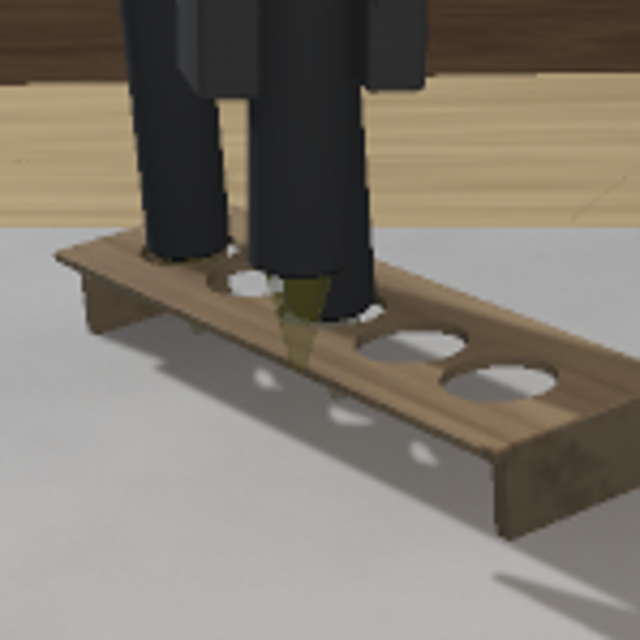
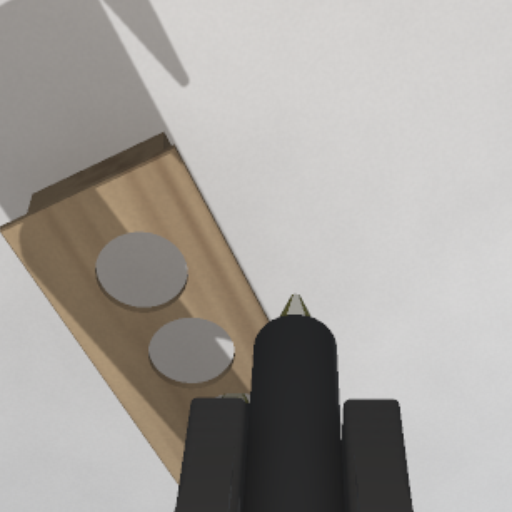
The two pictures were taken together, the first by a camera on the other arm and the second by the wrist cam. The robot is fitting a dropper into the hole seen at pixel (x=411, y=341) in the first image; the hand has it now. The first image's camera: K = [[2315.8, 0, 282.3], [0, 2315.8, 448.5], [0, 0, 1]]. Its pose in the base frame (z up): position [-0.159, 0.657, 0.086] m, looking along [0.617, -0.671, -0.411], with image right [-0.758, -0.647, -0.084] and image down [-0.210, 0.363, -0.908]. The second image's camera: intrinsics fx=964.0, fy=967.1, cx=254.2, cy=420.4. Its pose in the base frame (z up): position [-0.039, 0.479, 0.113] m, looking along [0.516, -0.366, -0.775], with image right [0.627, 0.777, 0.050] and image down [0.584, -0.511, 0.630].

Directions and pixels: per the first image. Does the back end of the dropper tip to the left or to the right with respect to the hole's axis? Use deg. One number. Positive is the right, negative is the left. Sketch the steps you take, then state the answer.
Leading end at (298,368)
50 mm back along its center line: (300,18)
If it were straight, that would be at (267,21)
The difference has a component of 32.3 px to the right
At about 7.52 px/mm, that's 32.3 / 7.52 = 4.3 mm
Its back end leans asin(4.3 / 50) = 5° that way, so its leading end points to the left
=> 5
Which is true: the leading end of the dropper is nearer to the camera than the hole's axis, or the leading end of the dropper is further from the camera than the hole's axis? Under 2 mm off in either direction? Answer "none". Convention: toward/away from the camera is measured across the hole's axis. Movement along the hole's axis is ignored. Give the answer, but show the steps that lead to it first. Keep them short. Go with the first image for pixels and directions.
The first image: leading end at (298,368), hole at (411,341)
The second image: leading end at (295,298), hole at (191,354)
Let g be the gap along the axis, d the offset away from the first image's camera, and s the offset to the right in the first image
s ≈ -16.7 mm
In the first image it looks -2.7 mm out along the axis: 0.93 g + 0.37 d + 0.01 s = -2.7
In the second image it looks -10.4 mm out along the axis: 0.58 g + 0.81 d - 0.12 s = -10.4
Solving: g = 4.7 mm, d = -18.7 mm
=> Nearer
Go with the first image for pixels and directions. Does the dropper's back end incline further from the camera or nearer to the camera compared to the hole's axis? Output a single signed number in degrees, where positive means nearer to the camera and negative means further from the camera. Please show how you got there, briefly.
If it were straight, the dropper would be seen about 68° from end-on
It's seen about 69° from end-on
Its back end leans 69 - 68 = 1° further from the camera, so its leading end points nearer to the camera
=> -1
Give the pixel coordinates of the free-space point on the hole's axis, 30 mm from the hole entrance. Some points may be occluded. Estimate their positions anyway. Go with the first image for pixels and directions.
(398,148)
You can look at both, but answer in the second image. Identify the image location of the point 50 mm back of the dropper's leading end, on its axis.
(293,483)
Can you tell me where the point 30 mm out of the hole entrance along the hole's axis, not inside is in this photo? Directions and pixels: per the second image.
(191,454)
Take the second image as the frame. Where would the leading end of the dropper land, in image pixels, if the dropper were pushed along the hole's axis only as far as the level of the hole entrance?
(293,285)
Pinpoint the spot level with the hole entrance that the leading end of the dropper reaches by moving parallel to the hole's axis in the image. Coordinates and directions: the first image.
(300,398)
